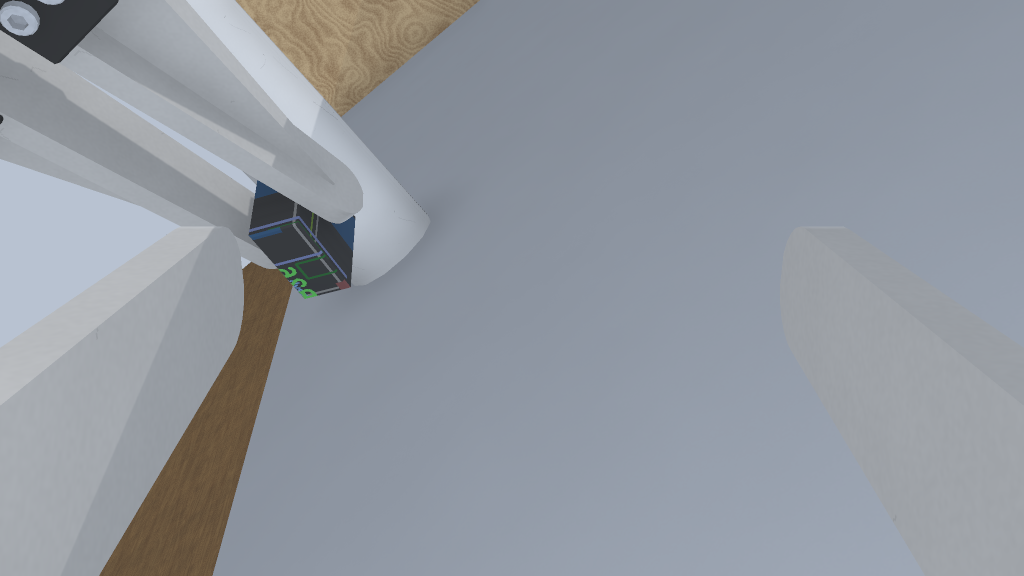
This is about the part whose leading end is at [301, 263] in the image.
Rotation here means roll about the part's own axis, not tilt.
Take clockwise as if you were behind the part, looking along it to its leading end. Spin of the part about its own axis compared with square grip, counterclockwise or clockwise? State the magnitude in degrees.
21° counterclockwise
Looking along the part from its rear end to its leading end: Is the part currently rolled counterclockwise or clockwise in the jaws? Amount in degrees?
21° counterclockwise
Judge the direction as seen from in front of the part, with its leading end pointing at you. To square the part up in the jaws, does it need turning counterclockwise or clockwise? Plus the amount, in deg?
21° counterclockwise
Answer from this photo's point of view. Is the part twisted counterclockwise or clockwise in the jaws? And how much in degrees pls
21° clockwise
